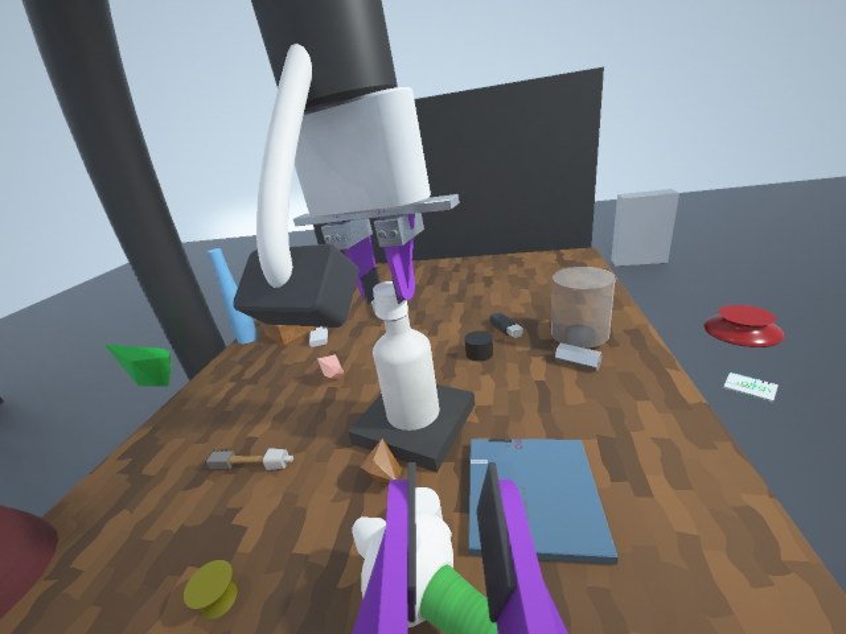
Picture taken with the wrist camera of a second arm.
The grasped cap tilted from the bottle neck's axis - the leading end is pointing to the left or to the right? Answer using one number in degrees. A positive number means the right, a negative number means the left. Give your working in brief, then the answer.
Leading end at (391, 312)
20 mm back along its center line: (389, 288)
If it were straight, that would be at (387, 288)
The difference has a component of 2.2 px to the right
At about 1.35 px/mm, that's 2.2 / 1.35 = 1.6 mm
Its tail end leans asin(1.6 / 20) = 5° that way, so its leading end points to the left
Final answer: -5
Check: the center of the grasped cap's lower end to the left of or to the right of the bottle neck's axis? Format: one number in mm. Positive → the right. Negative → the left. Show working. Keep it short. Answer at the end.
Leading end at (391, 312), bottle neck at (395, 315)
Gap along the axis ≈ 2.8 mm
Pushed straight on, it lands at (392, 315)
Its miss has a component of 3.2 px to the left
Scale that way ≈ 1.31 px/mm
Offset = 3.2 / 1.31 = 2.4 mm
Final answer: -2.4
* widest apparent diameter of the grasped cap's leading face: 32 px
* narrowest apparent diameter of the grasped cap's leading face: 15 px
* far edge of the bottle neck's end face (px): (394, 310)
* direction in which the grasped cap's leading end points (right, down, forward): [0.06, 0.87, 0.49]
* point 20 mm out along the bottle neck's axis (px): (391, 291)
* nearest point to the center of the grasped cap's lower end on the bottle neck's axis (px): (395, 312)
